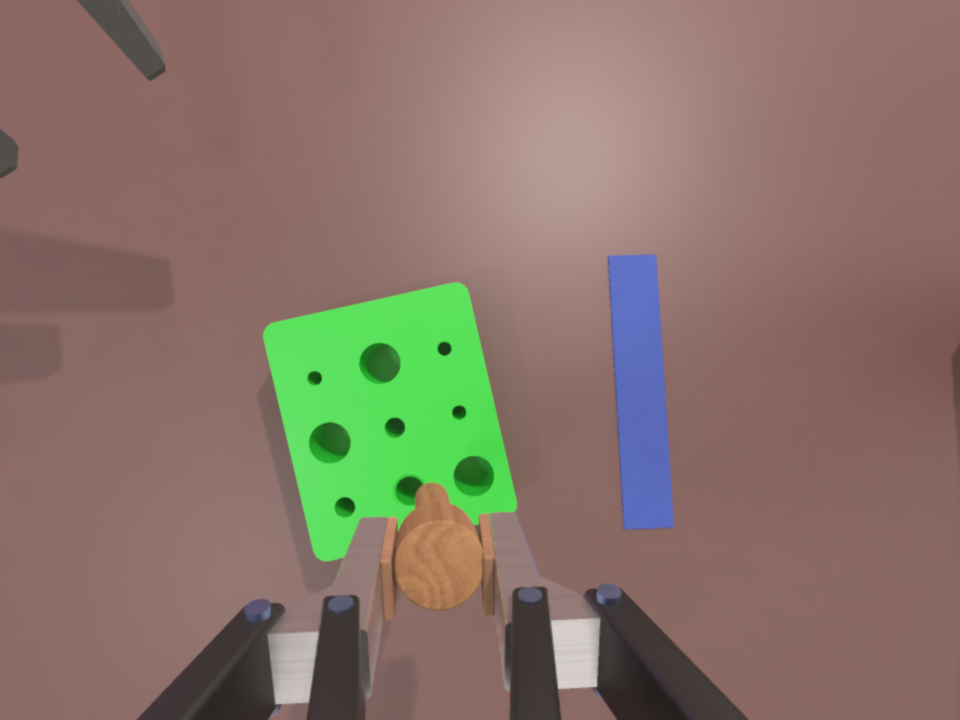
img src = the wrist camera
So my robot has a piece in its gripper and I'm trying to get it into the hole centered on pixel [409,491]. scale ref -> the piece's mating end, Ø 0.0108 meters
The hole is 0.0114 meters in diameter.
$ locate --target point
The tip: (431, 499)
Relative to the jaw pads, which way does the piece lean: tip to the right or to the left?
Left
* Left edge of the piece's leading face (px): (414, 499)
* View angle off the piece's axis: 13 deg

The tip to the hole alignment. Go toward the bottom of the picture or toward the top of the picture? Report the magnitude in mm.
Down, 5.9 mm

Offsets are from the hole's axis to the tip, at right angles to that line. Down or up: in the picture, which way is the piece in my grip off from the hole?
up
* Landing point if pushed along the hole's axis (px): (434, 476)

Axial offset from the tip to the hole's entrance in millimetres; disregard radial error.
Hard to tell from nearly end-on: about 23 to 47 mm. A look from the side would settle it.

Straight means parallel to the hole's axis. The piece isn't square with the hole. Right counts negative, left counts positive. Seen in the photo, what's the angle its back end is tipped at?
-3°
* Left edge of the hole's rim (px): (395, 491)
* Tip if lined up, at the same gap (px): (402, 517)

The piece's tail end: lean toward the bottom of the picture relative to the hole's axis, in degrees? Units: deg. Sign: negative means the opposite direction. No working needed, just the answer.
0
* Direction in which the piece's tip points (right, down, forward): [-0.11, 0.00, 0.99]
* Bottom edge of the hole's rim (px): (409, 506)
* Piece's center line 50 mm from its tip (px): (437, 547)
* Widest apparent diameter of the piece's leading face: 34 px
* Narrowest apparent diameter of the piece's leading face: 33 px
